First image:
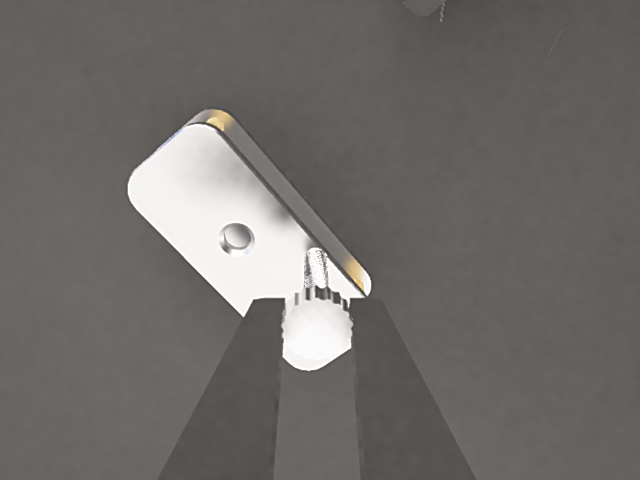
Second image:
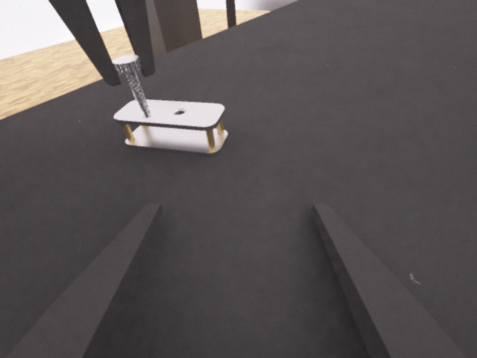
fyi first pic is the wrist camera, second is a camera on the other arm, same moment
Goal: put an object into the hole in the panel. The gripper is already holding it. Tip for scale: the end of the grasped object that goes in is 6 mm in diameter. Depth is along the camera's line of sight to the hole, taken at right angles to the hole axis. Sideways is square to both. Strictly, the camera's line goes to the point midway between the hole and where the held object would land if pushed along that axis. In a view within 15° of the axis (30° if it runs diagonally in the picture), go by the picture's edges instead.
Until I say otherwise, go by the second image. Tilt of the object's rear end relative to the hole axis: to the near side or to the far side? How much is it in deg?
1° to the near side
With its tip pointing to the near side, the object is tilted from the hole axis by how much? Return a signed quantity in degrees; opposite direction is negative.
-1
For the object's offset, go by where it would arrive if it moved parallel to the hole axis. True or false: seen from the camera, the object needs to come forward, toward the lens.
False
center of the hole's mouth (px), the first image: (236, 239)
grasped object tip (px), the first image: (315, 258)
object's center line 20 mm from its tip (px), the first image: (316, 294)
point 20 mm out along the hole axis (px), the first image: (224, 274)
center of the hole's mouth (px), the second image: (179, 111)
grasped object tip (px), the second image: (147, 116)
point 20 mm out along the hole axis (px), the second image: (171, 81)
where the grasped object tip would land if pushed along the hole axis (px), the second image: (148, 119)
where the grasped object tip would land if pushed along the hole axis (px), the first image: (315, 253)
